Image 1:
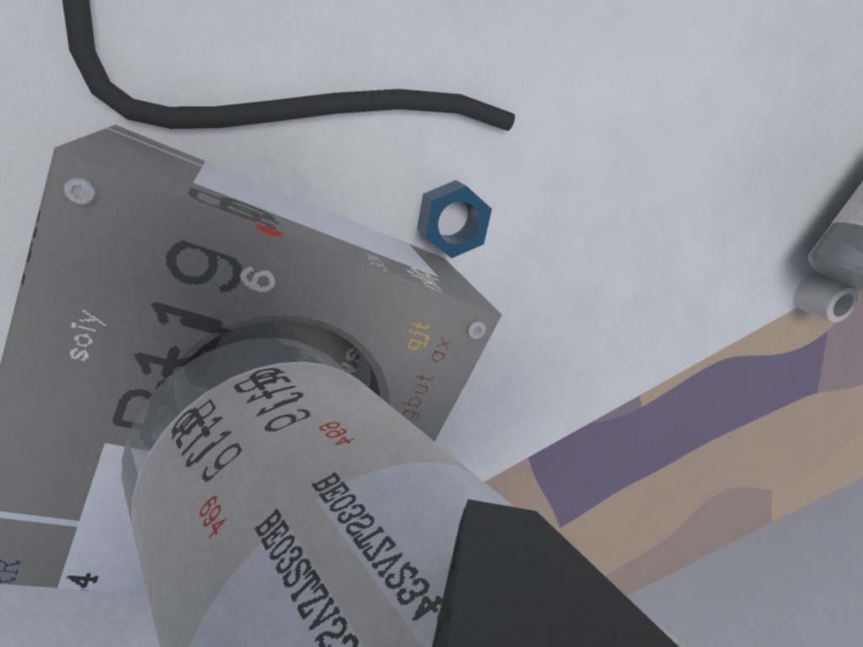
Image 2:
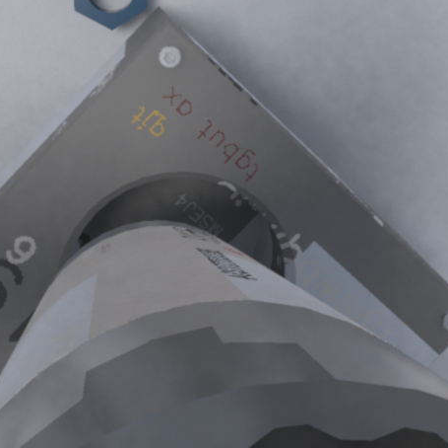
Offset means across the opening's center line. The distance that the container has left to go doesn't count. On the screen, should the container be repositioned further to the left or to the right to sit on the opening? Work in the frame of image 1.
It should be repositioned further to the right.
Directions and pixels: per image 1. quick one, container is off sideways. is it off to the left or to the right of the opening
to the left
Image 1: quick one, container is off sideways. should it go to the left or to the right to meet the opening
to the right
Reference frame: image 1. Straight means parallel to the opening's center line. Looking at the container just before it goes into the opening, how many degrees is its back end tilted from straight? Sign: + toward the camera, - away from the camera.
+5°
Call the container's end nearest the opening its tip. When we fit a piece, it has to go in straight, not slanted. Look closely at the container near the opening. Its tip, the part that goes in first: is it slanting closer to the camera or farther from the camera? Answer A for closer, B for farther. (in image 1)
B
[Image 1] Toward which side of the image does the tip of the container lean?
Left
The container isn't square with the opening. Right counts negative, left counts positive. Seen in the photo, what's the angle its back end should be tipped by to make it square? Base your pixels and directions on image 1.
18°
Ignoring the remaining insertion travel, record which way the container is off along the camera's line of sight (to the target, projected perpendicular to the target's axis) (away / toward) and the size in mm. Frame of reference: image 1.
Toward, 3.7 mm
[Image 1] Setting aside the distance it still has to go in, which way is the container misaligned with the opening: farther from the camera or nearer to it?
Nearer
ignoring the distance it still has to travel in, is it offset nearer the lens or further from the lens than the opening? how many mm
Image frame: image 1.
nearer the lens, 3.7 mm
